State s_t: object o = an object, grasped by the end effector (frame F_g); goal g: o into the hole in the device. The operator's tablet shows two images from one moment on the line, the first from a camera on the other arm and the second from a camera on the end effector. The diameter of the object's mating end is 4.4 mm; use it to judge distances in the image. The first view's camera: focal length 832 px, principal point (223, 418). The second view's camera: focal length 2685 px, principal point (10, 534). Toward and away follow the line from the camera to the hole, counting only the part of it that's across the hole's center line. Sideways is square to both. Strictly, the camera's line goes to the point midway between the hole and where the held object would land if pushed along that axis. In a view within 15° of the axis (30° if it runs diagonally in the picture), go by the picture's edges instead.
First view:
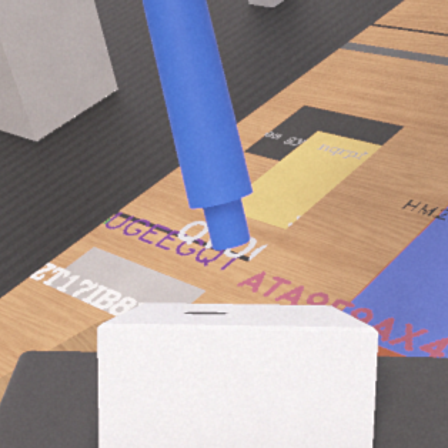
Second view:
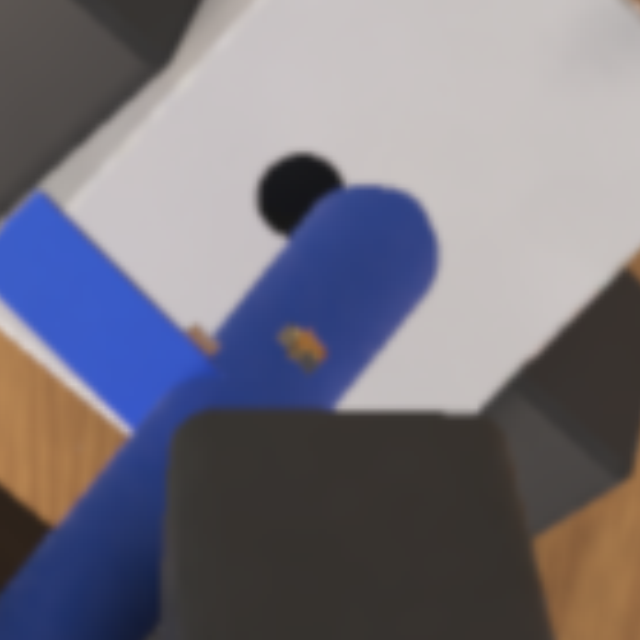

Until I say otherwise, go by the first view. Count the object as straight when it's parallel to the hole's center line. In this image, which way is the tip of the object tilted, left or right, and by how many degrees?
Right, 14 degrees
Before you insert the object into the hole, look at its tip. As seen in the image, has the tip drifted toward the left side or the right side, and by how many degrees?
The right side, 14 degrees
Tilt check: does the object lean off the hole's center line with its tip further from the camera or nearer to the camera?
further
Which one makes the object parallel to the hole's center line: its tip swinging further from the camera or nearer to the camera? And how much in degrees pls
nearer, 11 degrees
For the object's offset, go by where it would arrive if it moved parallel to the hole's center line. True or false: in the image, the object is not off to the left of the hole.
True
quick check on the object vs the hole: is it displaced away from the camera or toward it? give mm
away from the camera, 3.0 mm
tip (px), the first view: (231, 244)
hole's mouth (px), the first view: (205, 313)
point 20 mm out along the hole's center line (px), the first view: (207, 124)
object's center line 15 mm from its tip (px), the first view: (199, 106)
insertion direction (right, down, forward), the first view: [-0.01, 0.98, 0.19]
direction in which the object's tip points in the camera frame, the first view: [0.23, 0.90, 0.37]
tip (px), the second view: (390, 227)
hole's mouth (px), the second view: (300, 196)
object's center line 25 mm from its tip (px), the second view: (271, 373)
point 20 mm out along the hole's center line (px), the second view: (333, 311)
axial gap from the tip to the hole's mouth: 7.5 mm
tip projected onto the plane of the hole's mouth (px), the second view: (375, 187)
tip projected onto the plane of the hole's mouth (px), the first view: (230, 311)
